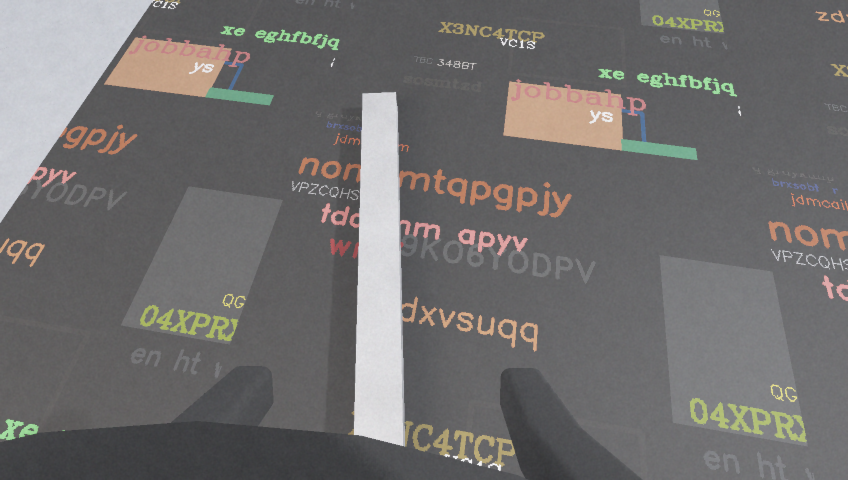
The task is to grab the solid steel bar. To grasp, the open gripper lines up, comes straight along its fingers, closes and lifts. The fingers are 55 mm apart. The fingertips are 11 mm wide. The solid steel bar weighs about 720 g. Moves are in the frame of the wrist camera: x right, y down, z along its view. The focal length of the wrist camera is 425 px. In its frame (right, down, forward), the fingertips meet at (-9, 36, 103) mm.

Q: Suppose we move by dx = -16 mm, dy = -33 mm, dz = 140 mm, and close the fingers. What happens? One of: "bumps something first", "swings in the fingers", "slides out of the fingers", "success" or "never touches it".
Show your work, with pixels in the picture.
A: Open fingertips: (332, 244) and (428, 244)
Their height above the table: 9 mm
Way in: clear.
The fingers overlap it by 16 mm from their tips.
Width at the pads: 22 mm
Once gripped, the pads press on it head-on.
Weight: about 720 g
Center of mass: (380, 253)
The pads can hold that.
Answer: success
